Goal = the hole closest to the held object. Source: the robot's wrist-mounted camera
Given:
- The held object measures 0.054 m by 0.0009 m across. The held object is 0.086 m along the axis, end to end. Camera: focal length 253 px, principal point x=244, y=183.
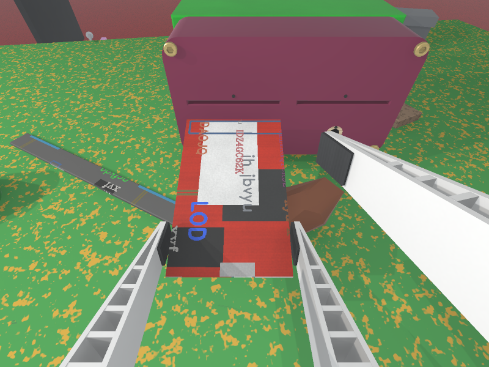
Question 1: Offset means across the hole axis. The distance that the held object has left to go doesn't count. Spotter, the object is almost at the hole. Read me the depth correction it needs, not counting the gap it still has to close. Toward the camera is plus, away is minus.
+3.8 mm

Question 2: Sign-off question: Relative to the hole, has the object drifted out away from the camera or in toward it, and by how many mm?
Out away from the camera, 3.8 mm

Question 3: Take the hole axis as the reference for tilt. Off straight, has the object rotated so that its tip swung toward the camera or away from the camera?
Toward the camera
